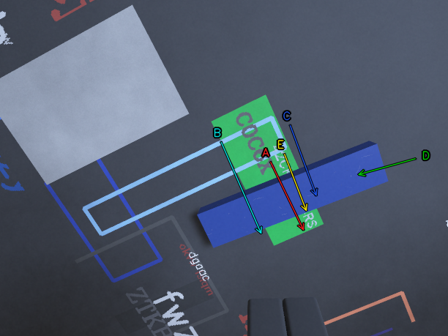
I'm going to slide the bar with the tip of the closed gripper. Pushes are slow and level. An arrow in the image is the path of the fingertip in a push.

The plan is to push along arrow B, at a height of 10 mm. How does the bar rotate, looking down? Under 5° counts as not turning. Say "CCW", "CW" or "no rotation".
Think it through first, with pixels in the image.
The push goes from (221, 142) to (261, 233).
In the image, it goes mostly down.
The center of mass is at (290, 194).
The push's line passes left of the center of mass.
Pushing down, left of the center of mass, turns it counterclockwise.
Answer: CCW
